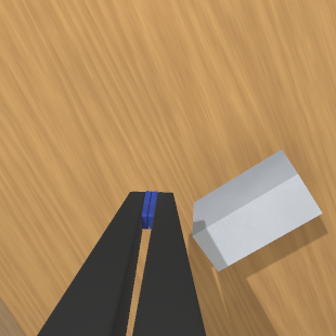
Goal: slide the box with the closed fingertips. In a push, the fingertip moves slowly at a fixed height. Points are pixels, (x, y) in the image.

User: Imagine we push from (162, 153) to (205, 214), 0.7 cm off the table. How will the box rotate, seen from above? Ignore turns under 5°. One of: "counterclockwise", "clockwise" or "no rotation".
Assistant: counterclockwise
